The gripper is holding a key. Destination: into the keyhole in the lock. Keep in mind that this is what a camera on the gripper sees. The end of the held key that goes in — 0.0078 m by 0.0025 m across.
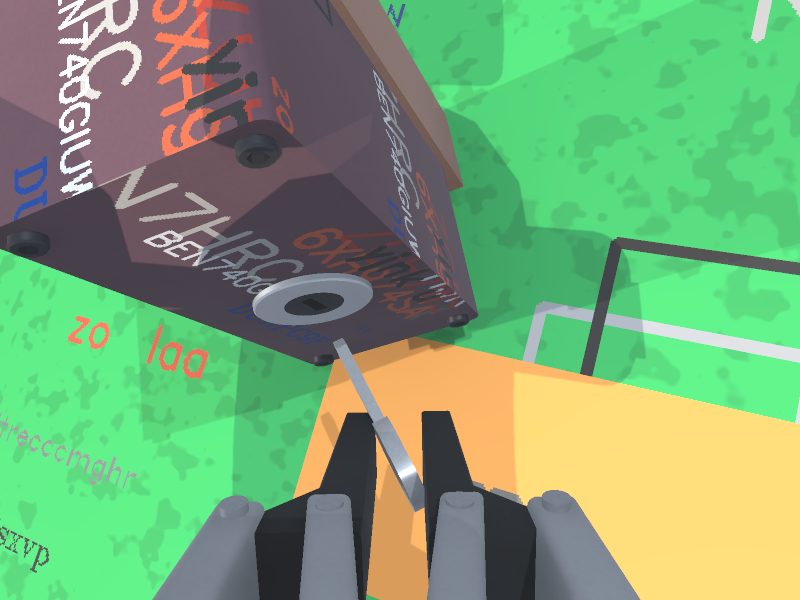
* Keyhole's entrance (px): (314, 304)
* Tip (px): (338, 341)
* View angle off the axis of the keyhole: 69°
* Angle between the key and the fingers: 55°
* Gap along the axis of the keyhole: 8.4 mm
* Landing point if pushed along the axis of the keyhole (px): (333, 308)
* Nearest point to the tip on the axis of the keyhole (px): (319, 339)
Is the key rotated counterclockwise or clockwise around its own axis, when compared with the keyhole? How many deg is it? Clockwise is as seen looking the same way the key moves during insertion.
Clockwise, 20°
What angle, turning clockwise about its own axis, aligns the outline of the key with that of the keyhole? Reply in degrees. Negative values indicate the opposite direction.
-20
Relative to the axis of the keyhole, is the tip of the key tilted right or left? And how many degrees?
Left, 16°
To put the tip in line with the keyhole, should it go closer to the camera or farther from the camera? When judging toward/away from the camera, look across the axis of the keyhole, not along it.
Closer
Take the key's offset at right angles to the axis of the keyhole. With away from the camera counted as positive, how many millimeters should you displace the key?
-4.4 mm
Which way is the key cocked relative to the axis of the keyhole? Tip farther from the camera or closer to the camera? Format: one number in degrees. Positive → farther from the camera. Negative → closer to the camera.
8
